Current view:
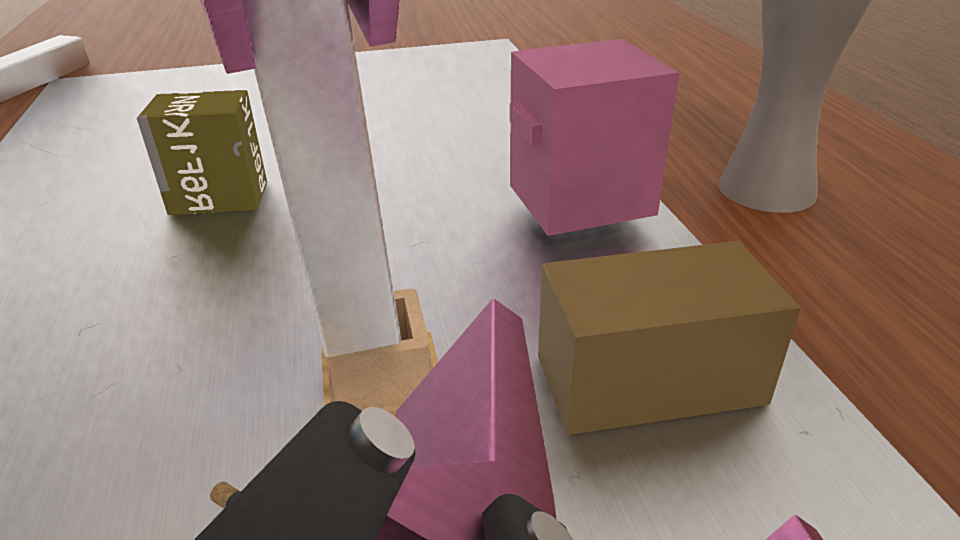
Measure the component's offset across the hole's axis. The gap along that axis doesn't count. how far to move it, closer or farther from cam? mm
farther, 15 mm
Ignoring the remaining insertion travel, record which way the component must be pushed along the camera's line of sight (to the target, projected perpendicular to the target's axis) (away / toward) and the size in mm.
Away, 15 mm
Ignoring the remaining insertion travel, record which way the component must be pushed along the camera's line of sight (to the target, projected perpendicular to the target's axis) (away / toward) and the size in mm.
Away, 15 mm
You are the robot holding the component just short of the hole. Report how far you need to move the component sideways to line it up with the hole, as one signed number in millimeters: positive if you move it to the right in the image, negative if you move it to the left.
+4 mm
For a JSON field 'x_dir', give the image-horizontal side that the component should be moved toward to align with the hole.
right
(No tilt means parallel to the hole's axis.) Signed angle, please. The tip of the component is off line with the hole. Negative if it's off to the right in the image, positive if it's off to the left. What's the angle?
-2°
